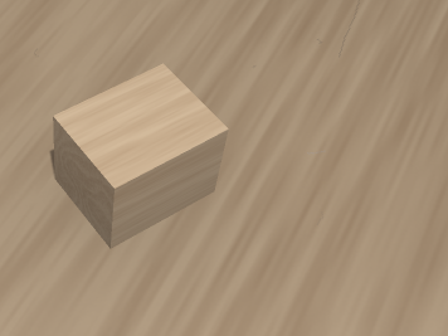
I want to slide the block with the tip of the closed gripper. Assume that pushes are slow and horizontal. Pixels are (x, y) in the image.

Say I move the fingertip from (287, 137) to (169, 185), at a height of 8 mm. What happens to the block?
It slides, and turns clockwise by about 25° (seen from above).
